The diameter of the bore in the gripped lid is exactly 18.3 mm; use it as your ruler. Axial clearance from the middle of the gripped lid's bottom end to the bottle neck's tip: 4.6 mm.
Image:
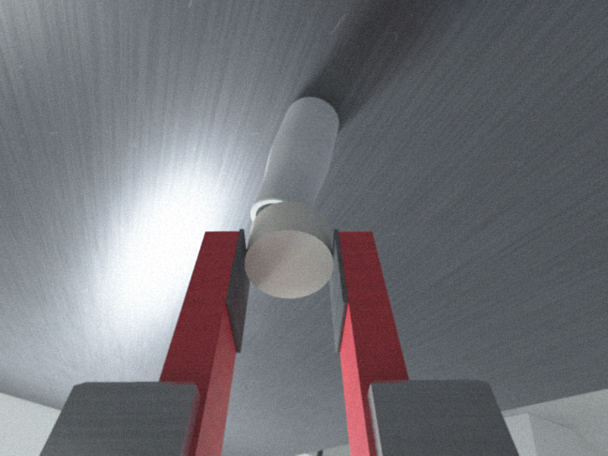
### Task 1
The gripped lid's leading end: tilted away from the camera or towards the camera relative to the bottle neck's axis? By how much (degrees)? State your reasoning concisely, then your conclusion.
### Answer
Leading end at (290, 234)
10 mm back along its center line: (289, 256)
If it were straight, that would be at (281, 262)
The difference has a component of 6.1 px towards the camera
At about 2.16 px/mm, that's 6.1 / 2.16 = 2.8 mm
Its tail end leans asin(2.8 / 10) = 16° that way, so its leading end points away from the camera
Final answer: 16° away
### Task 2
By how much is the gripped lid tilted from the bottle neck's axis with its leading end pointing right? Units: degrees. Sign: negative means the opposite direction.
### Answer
-8
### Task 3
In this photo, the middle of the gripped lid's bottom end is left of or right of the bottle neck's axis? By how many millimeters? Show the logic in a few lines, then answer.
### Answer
Leading end at (290, 234), bottle neck at (279, 221)
Gap along the axis ≈ 4.6 mm
Pushed straight on, it lands at (293, 223)
Its miss has a component of 14.3 px right
Scale that way ≈ 3.35 px/mm
Offset = 14.3 / 3.35 = 4.3 mm
Final answer: 4.3 mm right
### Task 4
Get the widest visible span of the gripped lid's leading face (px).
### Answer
78
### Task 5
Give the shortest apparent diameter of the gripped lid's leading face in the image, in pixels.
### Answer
64
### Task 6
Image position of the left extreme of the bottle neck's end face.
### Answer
(250, 211)
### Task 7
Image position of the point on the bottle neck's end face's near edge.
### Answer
(284, 201)
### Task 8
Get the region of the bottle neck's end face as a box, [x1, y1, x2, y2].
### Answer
[250, 199, 308, 240]
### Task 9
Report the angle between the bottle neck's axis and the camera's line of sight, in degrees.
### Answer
49
